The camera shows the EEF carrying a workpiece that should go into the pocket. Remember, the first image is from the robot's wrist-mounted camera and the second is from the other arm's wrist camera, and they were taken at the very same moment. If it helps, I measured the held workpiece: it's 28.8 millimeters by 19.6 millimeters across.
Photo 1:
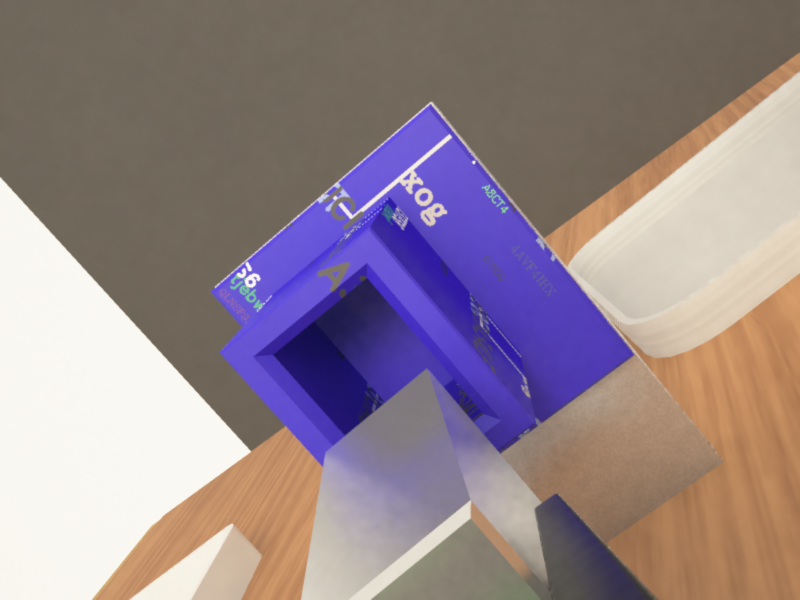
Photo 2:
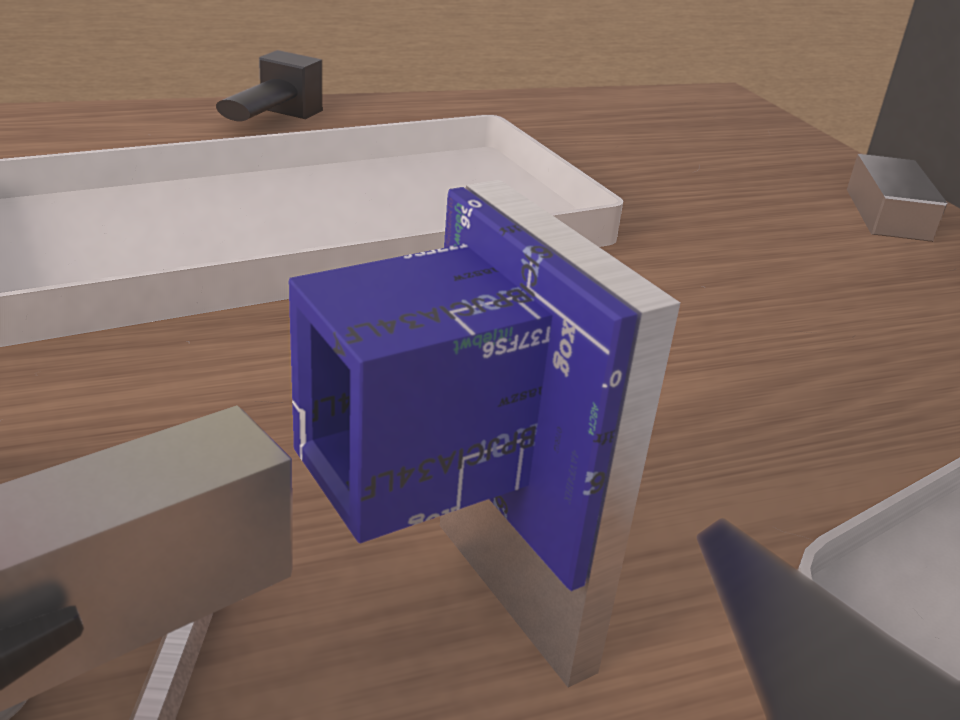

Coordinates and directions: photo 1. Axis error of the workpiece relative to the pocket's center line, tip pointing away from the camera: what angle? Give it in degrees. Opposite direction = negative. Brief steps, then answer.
Tip at (437, 479)
30 mm back along its center line: (457, 563)
If it were straight, that would be at (431, 590)
The difference has a component of 29.3 px towards the camera
At about 7.65 px/mm, that's 29.3 / 7.65 = 3.8 mm
Its rear end leans asin(3.8 / 30) = 7° that way, so its tip points away from the camera
Answer: 7

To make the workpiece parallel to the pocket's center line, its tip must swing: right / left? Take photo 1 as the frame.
right

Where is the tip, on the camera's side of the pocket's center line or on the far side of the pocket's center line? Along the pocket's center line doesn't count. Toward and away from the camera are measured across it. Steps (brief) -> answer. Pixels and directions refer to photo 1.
Photo 1: tip at (437, 479), pocket at (377, 388)
Photo 2: tip at (268, 490), pocket at (322, 411)
Let g be the gap along the axis, d the offset away from photo 1's camera, and s the offset to the right in photo 1
s ≈ 11.5 mm
In photo 1 it looks 10.8 mm out along the axis: 0.34 g + 0.93 d - 0.11 s = 10.8
In photo 2 it looks 13.9 mm out along the axis: 0.95 g + 0.32 d - 0.02 s = 13.9
Solving: g = 12.0 mm, d = 8.6 mm
Answer: far side
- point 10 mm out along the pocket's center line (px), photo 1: (371, 410)
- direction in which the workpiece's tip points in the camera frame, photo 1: [-0.04, -0.12, 0.99]
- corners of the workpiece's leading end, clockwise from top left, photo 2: (243, 410), (292, 459), (292, 568), (247, 517)
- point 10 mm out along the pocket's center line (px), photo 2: (273, 424)
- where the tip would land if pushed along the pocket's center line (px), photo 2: (326, 472)
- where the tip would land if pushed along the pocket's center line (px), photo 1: (439, 447)

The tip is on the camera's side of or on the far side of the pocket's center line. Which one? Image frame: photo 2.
far side
